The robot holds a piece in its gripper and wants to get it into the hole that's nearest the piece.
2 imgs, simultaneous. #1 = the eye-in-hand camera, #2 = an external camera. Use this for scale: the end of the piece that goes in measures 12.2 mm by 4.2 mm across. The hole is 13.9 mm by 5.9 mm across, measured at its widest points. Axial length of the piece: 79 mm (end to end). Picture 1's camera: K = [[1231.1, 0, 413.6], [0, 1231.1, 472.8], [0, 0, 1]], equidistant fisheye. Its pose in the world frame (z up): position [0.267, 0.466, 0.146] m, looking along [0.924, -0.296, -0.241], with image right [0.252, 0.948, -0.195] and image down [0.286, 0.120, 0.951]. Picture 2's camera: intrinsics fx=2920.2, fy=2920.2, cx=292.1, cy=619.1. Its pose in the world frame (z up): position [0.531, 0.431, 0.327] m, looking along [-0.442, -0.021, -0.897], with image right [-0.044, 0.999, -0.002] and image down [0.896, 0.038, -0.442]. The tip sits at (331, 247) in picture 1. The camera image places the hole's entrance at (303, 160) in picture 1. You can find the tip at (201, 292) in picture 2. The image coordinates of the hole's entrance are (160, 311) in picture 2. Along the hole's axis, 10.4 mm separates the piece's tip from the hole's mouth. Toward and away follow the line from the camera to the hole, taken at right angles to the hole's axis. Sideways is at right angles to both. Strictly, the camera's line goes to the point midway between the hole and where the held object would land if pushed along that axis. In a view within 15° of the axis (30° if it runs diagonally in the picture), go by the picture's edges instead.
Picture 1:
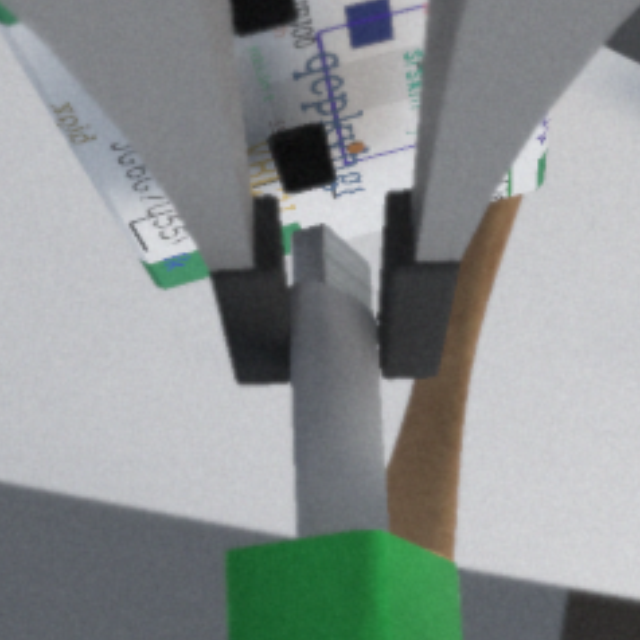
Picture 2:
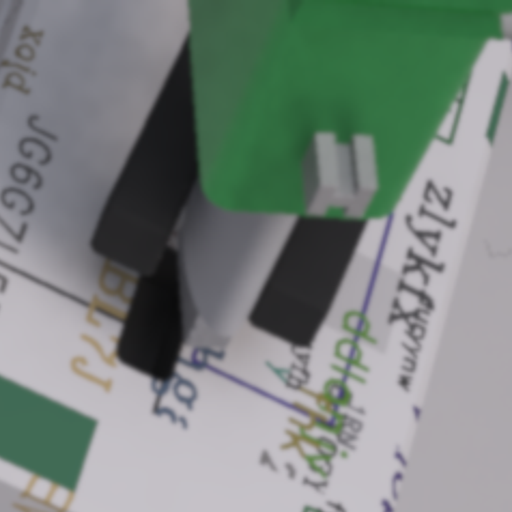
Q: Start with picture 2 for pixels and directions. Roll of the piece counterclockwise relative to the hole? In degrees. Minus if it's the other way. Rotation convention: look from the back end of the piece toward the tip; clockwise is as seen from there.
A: 19
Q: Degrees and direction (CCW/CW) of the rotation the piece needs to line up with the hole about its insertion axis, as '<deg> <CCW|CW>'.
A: 19 CW
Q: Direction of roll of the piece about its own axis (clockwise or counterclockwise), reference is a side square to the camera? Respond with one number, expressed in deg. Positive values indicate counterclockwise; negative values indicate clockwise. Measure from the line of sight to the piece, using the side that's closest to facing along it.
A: 25
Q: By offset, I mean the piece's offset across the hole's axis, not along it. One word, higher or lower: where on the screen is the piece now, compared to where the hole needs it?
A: lower
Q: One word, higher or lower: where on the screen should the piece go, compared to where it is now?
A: higher
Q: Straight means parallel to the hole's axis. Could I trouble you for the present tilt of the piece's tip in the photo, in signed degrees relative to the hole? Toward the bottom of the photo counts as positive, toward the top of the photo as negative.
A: +11°
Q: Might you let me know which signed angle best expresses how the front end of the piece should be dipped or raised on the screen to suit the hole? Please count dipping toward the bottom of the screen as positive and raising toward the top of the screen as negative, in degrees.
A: -11°
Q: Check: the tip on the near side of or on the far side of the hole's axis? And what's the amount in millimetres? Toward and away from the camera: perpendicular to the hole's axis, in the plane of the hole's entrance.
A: 2 mm to the near side
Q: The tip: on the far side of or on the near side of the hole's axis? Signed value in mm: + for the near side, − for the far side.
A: 2
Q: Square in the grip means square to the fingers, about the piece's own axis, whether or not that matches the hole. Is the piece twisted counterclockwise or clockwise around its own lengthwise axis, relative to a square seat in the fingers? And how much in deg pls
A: 25° counterclockwise
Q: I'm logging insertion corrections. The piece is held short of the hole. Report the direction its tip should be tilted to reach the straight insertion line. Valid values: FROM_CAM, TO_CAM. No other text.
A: TO_CAM
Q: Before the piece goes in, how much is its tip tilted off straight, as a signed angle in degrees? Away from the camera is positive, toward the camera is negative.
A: +4°
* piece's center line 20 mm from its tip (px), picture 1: (339, 419)
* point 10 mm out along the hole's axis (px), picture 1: (323, 236)
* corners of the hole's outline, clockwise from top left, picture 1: (268, 135), (321, 121), (335, 182), (287, 195)
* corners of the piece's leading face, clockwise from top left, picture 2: (176, 238), (217, 240), (225, 348), (184, 346)
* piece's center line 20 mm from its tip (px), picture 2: (250, 185)
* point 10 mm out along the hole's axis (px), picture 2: (201, 270)
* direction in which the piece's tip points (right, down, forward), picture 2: [-0.25, 0.38, 0.89]
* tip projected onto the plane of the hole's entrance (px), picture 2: (158, 334)
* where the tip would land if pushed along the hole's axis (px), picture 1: (310, 169)
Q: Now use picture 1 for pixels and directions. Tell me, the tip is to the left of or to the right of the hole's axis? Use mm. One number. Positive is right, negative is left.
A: 1
